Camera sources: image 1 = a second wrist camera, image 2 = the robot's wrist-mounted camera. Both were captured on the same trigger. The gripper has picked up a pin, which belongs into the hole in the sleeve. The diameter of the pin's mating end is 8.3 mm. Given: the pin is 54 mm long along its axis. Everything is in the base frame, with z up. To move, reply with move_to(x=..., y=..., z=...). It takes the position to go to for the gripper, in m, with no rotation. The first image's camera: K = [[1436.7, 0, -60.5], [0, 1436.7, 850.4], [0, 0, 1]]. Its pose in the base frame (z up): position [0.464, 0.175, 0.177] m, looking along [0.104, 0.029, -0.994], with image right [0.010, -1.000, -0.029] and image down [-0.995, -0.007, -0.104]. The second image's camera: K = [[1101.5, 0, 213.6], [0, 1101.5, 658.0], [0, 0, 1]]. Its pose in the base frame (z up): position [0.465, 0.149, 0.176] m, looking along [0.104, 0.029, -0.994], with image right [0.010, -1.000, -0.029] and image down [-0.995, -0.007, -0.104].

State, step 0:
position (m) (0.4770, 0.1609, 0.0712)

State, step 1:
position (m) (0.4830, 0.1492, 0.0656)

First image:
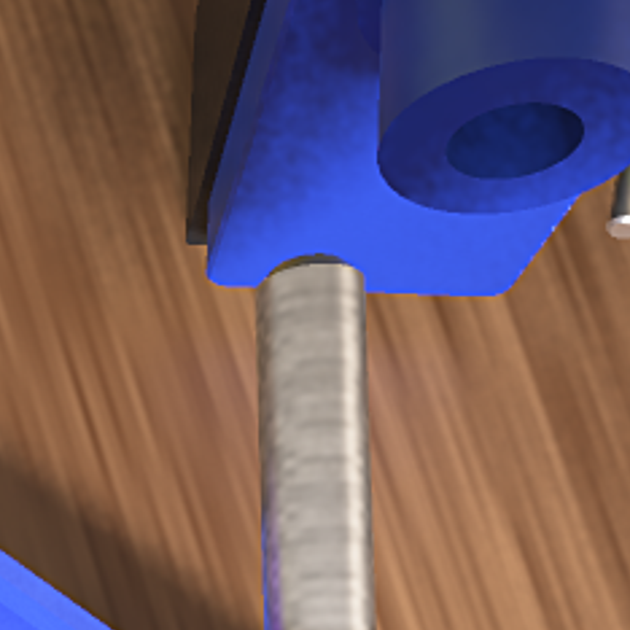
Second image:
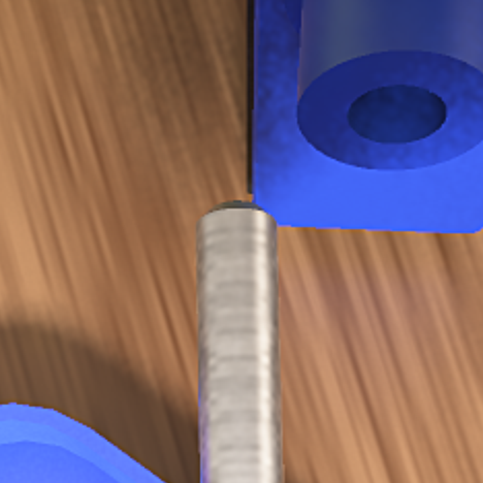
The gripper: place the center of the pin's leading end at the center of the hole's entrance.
move_to(x=0.4938, y=0.1329, z=0.0646)
